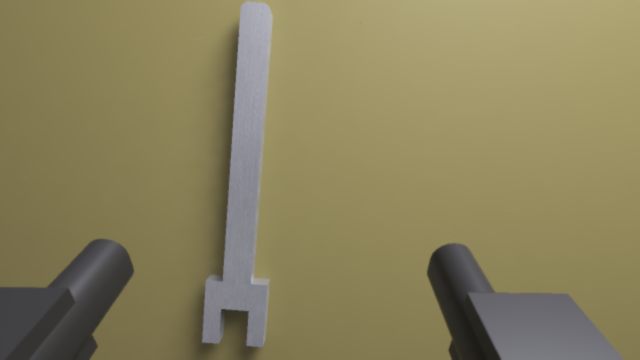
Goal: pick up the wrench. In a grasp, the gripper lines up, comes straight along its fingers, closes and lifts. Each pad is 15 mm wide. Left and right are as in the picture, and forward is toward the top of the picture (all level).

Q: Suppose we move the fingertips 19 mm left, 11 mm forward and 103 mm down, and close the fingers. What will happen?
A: The fingers miss it, and close on air.
